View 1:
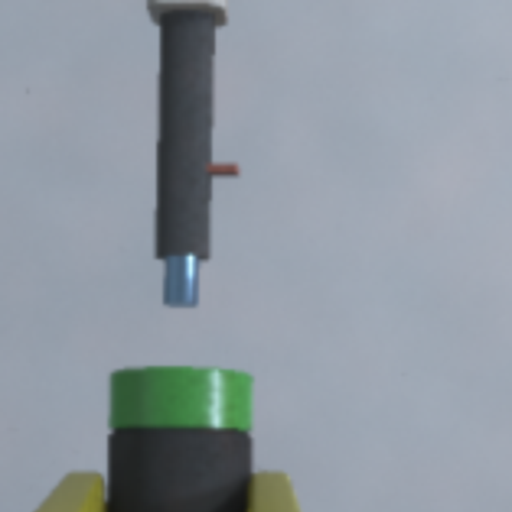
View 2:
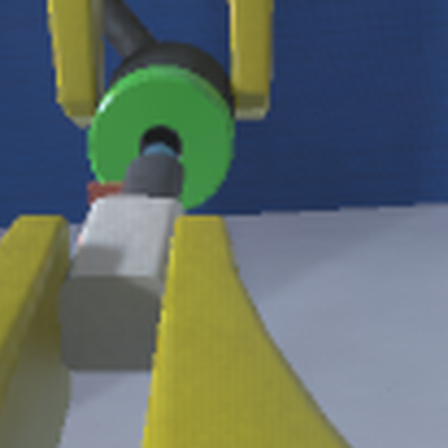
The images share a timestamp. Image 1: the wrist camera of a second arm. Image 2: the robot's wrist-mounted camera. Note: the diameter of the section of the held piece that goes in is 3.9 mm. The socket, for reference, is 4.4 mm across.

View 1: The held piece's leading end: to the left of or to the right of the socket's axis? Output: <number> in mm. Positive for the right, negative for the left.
-0.2
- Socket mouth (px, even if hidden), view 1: (181, 373)
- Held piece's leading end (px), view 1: (181, 305)
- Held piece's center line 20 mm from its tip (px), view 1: (185, 123)
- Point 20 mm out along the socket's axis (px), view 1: (184, 191)
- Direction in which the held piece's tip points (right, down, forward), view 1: [-0.02, 1.00, -0.04]
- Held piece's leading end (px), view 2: (158, 161)
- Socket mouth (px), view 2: (160, 146)
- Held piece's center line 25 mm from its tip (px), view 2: (143, 219)
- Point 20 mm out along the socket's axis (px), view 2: (150, 189)
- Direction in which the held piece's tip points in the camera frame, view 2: [0.01, -0.20, 0.98]
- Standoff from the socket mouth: 7.4 mm
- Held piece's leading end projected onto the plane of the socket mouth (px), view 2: (162, 146)
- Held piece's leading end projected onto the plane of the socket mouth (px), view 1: (179, 373)
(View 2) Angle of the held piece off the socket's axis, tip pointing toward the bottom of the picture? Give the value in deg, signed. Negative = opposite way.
0
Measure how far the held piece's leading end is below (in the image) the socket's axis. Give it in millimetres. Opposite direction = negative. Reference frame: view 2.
0.0
